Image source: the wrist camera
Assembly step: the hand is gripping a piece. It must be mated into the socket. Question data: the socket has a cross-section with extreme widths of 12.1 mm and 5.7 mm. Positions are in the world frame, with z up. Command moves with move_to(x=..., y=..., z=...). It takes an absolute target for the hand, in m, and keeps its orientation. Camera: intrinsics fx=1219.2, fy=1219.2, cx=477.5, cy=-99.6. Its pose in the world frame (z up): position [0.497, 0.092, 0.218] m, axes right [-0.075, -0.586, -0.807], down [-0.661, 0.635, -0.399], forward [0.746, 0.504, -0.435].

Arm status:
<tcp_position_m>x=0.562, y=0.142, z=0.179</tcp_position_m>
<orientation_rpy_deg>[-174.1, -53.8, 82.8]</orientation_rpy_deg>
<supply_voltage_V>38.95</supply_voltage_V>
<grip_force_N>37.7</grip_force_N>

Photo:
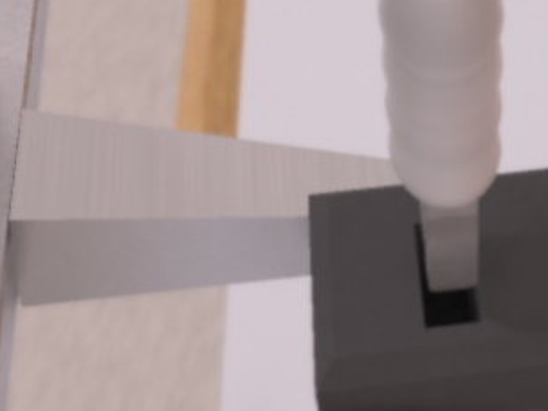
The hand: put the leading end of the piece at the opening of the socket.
move_to(x=0.562, y=0.145, z=0.177)
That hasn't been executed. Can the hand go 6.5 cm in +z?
move_to(x=0.562, y=0.142, z=0.244)
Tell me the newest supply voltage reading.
38.95 V
